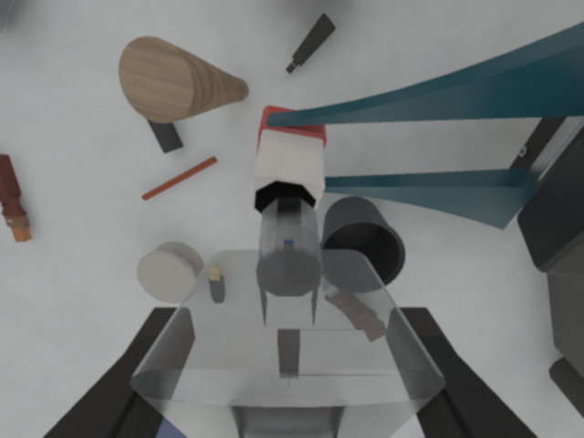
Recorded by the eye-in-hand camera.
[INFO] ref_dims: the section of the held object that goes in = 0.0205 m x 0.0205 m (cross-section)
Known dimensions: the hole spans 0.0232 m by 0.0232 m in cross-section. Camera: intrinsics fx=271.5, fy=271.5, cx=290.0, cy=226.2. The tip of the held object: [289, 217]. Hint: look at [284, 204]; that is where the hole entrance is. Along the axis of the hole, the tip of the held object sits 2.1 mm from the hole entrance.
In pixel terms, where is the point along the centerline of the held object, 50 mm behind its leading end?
[288, 340]
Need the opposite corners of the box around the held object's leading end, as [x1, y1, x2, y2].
[264, 197, 314, 235]
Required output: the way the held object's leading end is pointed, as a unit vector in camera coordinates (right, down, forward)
[0.00, -0.67, 0.74]
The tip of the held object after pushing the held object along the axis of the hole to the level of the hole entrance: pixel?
[289, 213]
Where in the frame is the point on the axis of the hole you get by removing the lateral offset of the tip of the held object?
[284, 208]
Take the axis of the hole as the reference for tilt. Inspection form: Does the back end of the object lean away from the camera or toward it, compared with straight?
The back end leans 9.8° toward the camera.
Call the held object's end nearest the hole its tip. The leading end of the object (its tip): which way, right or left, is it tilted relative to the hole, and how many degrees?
Left, 2.3°
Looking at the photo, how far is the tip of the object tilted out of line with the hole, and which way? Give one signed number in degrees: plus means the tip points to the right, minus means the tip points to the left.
-2.3°
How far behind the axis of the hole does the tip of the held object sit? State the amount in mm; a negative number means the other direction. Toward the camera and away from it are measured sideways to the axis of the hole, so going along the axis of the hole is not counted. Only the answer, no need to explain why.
5
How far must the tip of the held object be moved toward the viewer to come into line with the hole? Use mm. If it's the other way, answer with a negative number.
5
